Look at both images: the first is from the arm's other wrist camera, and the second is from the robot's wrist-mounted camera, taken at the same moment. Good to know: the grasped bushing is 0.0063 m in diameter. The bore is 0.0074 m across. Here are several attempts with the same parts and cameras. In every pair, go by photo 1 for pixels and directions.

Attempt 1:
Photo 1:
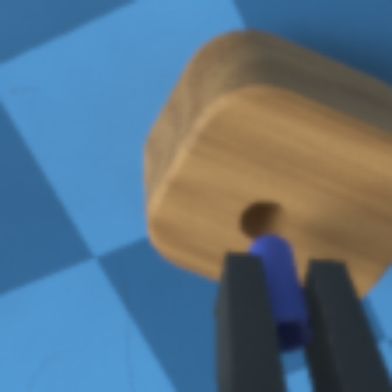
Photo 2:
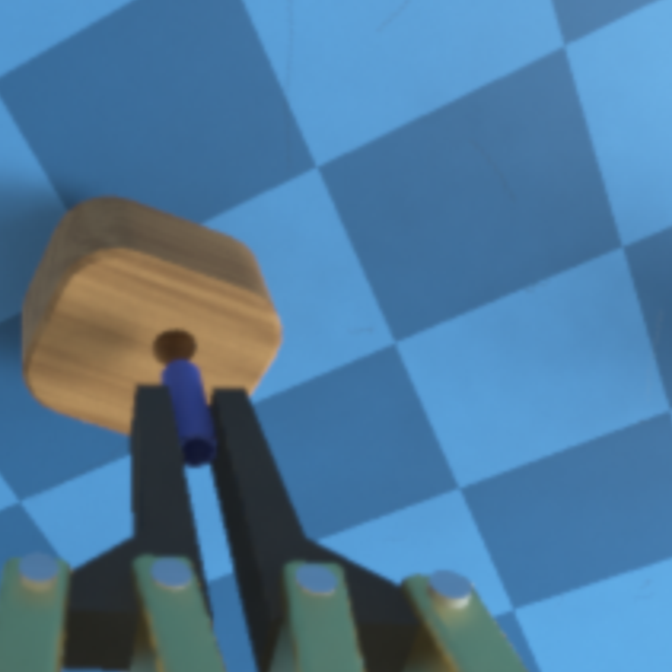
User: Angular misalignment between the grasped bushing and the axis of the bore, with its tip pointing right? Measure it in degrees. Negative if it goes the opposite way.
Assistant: 0

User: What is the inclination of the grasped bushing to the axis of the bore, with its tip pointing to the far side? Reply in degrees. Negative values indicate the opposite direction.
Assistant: 0

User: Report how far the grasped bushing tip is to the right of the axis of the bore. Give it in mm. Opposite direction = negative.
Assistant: 0

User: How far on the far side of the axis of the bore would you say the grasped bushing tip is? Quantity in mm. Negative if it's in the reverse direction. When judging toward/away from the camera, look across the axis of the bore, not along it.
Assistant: 0

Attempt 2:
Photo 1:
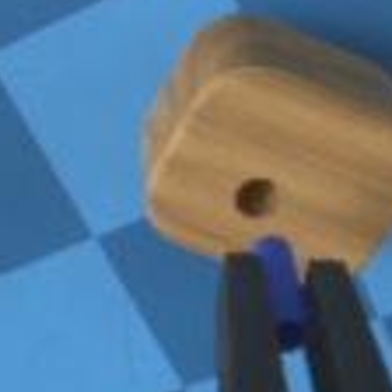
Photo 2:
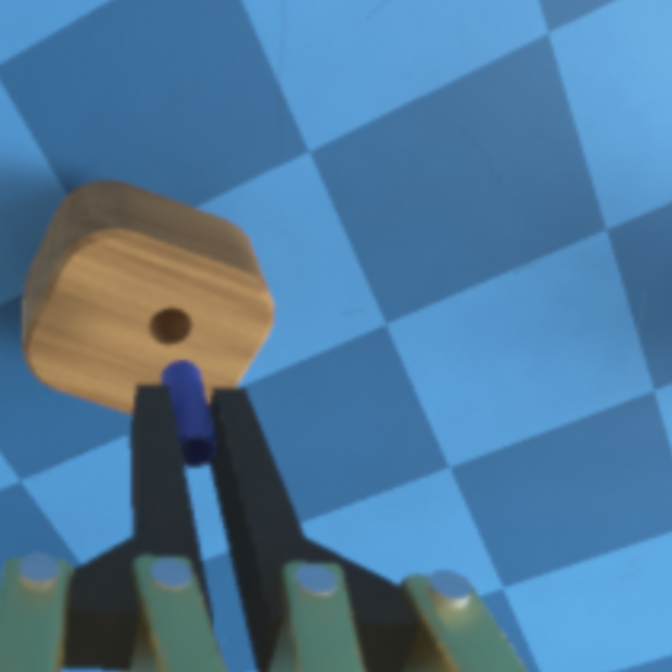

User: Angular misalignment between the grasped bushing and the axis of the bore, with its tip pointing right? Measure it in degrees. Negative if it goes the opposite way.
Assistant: 0

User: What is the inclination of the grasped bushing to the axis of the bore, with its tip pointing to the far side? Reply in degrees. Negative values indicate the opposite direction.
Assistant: 0

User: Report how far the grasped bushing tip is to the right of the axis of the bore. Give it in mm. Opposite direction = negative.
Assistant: 0

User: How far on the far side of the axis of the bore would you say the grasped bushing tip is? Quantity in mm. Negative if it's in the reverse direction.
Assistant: 0
